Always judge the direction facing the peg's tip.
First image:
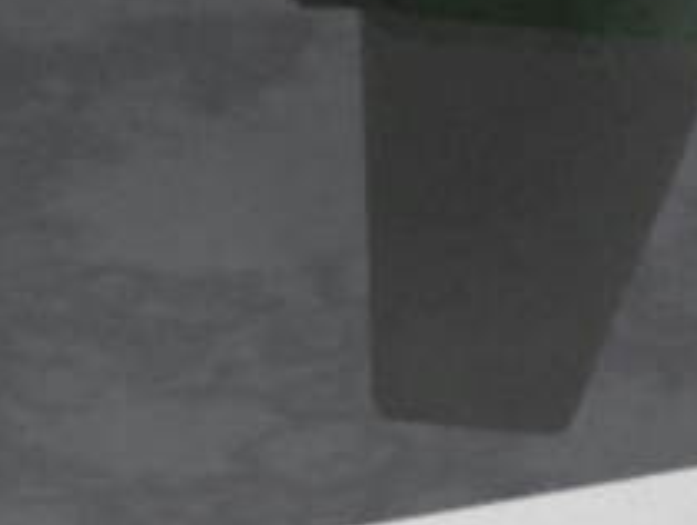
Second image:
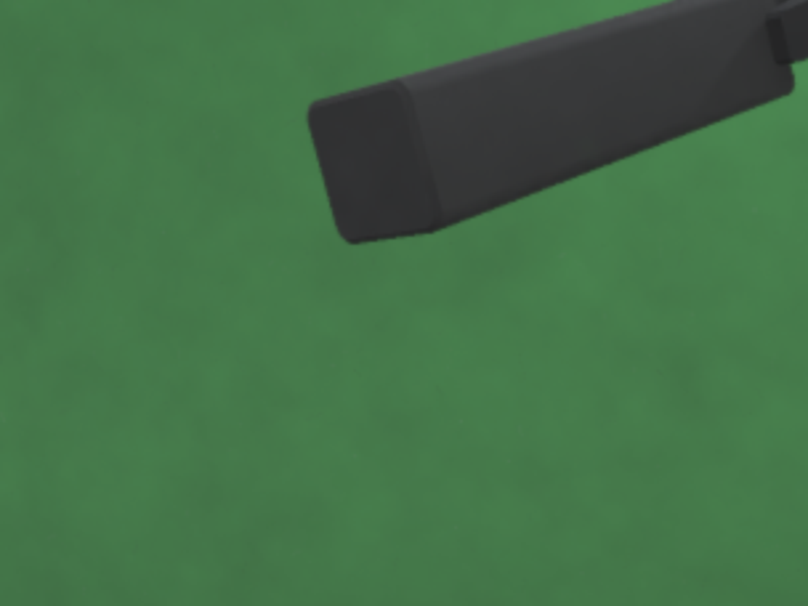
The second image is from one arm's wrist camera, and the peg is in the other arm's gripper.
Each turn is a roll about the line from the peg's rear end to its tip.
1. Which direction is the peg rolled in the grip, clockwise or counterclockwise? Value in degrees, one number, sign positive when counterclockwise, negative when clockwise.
4
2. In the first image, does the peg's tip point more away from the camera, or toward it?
Away
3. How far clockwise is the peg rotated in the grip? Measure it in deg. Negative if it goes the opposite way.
-4
